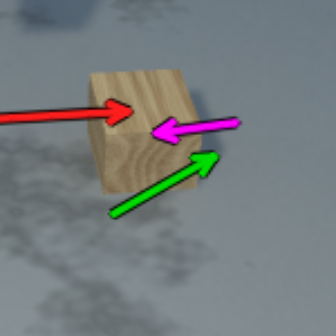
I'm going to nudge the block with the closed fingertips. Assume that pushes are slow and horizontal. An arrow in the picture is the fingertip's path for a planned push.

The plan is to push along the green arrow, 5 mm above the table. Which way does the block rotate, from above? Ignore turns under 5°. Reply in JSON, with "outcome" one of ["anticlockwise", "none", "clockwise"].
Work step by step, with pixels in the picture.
The push goes from [113, 214] to [213, 156].
In the picture, it goes mostly right.
The center of mass is at [142, 130]. Projected to the push's height, it's at [141, 147].
The push's line passes below the center of mass.
Pushing right, below the center of mass, turns it counterclockwise.
Answer: {"outcome": "anticlockwise"}
